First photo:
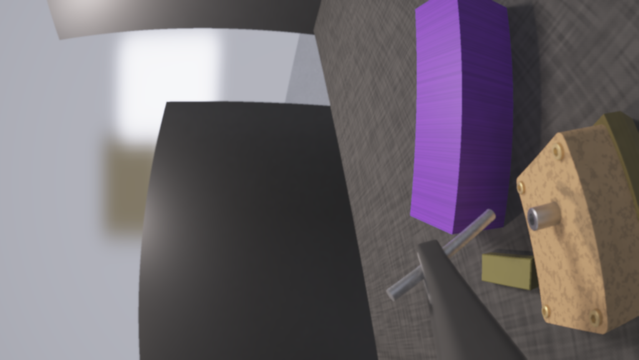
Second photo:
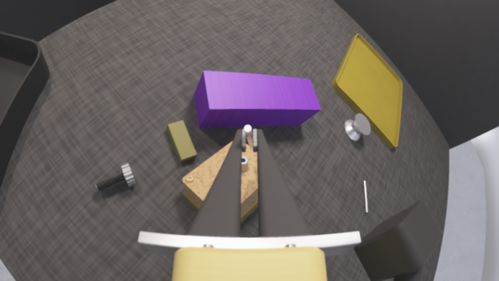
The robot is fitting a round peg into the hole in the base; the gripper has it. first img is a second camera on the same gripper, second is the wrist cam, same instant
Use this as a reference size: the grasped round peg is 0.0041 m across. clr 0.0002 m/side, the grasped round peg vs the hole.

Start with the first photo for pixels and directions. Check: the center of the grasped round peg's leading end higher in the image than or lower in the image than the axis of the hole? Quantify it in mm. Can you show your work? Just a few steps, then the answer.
Leading end at [490, 214], hole at [531, 219]
Gap along the axis ≈ 17.0 mm
Pushed straight in, it lands at [533, 204]
Its miss has a component of 14.8 px toward the top of the picture
Scale that way ≈ 2.82 px/mm
Offset = 14.8 / 2.82 = 5.2 mm
=> higher, 5.2 mm

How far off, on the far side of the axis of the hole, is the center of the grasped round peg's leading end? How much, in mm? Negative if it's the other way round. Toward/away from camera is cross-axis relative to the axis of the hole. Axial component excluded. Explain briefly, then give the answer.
The first photo: leading end at [490, 214], hole at [531, 219]
The second photo: leading end at [251, 145], hole at [242, 160]
Let g be the gap along the axis, d the offset away from the first photo's camera, and s the offset downward in the first photo
s ≈ -5.2 mm
In the first photo it looks 13.7 mm out along the axis: 0.9 g + 0.43 d + 0.01 s = 13.7
In the second photo it looks 6.4 mm across the axis (right is positive): -0.65 d - 0.76 s = 6.4
Solving: g = 17.1 mm, d = -3.8 mm
=> -3.8

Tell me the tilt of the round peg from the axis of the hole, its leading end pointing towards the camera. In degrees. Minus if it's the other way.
-21
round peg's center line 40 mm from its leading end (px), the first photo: [401, 287]
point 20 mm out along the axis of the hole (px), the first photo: [482, 231]
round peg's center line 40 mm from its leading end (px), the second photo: [248, 130]
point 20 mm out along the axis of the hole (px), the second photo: [243, 142]
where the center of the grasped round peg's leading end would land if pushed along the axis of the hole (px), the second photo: [250, 159]
